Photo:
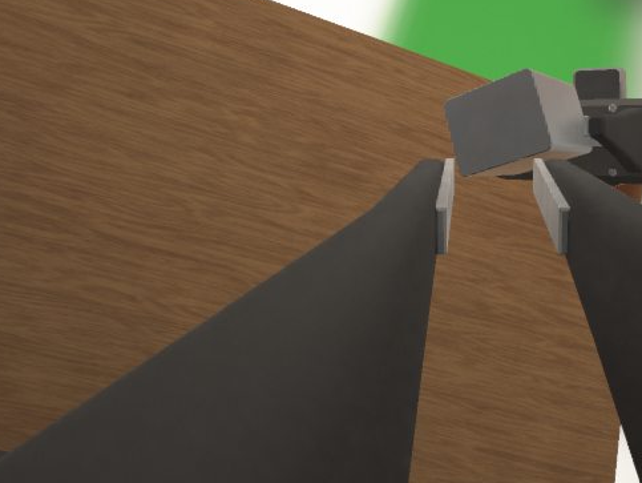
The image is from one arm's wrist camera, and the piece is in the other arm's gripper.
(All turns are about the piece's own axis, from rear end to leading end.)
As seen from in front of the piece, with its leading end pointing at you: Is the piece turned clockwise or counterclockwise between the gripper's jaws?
counterclockwise

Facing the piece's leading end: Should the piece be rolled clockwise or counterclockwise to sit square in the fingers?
clockwise

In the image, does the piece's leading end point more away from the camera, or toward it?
toward

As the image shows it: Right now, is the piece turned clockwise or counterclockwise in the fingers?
counterclockwise

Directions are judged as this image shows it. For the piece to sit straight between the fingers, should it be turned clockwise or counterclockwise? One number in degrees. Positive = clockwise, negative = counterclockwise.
17.1
